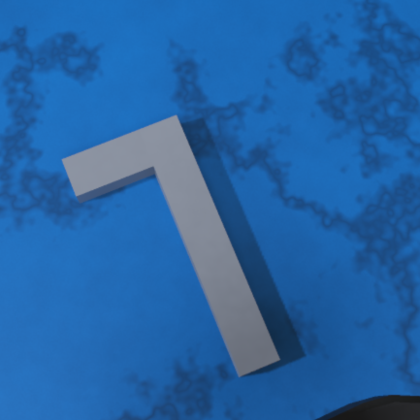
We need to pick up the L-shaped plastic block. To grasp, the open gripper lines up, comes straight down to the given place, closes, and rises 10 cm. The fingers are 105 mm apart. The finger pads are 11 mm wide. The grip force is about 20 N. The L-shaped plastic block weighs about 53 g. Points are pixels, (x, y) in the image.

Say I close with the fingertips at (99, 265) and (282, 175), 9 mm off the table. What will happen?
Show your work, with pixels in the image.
Way in: clear.
The fingers overlap it by 6 mm from their tips.
Width at the pads: 21 mm
Once gripped, the pads press on it head-on.
Weight: about 53 g
Center of mass: (183, 225), 8 mm horizontally from the middle of where it's gripped
The pads can hold that.
Answer: It's held firmly, and lifts cleanly.
